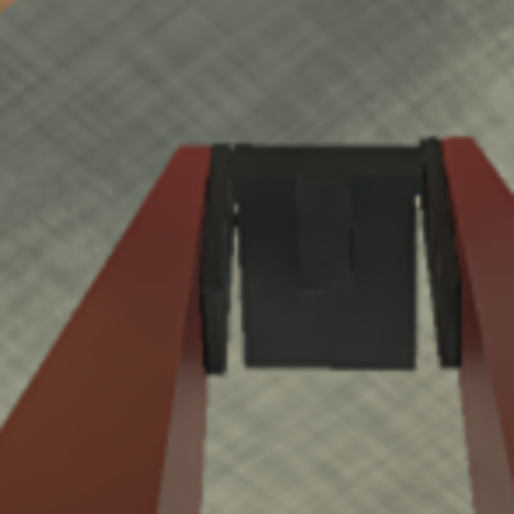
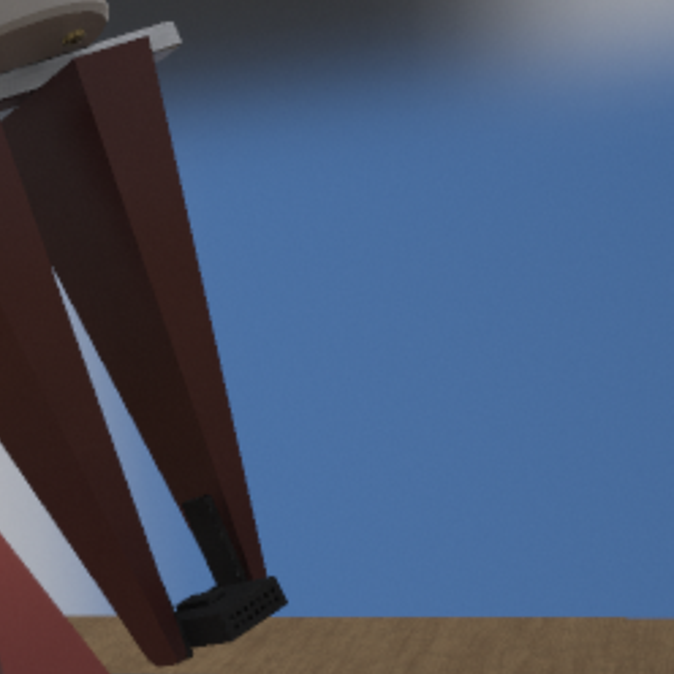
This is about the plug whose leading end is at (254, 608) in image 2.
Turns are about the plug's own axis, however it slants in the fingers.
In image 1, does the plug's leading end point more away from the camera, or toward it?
Away
